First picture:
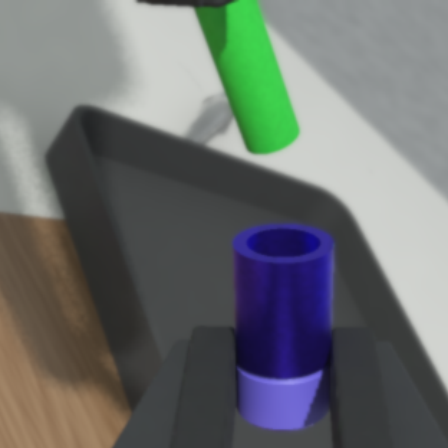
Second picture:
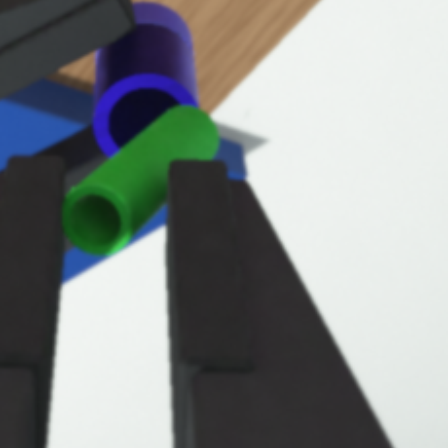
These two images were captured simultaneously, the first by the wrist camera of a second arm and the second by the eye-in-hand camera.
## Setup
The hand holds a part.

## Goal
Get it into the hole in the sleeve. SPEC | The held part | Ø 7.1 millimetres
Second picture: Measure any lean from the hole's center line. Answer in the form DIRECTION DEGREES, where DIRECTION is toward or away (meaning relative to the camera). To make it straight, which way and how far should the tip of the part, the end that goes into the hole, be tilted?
toward 11

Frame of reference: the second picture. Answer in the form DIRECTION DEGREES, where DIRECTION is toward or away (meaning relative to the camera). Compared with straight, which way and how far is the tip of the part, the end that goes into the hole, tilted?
away 11

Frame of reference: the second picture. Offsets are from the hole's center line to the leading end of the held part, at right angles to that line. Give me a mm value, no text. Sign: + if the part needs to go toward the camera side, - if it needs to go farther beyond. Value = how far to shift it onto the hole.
-3.4

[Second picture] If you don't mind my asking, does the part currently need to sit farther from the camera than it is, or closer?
farther

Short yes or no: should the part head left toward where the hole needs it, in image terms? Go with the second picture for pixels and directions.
Yes

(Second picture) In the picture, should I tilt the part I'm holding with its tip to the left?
Yes
